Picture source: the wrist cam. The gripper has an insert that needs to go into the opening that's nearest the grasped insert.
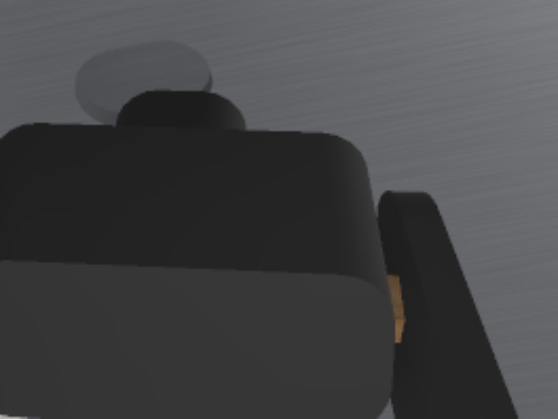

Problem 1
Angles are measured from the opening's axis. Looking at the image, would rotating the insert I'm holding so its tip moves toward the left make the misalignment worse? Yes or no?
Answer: No

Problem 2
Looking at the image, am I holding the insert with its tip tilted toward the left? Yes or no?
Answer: No

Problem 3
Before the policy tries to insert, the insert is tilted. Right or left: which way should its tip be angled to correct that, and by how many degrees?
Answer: Left, 2.1 degrees

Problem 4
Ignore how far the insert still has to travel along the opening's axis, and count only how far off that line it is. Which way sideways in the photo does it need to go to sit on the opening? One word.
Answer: left

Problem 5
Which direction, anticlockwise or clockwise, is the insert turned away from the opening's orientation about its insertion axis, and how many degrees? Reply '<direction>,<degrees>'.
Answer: clockwise,14.0

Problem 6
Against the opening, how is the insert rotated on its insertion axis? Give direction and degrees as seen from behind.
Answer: Clockwise 14.0°

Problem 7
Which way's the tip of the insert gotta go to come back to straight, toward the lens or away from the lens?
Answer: Toward

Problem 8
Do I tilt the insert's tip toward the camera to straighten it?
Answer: Yes.

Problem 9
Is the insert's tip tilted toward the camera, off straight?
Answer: No.
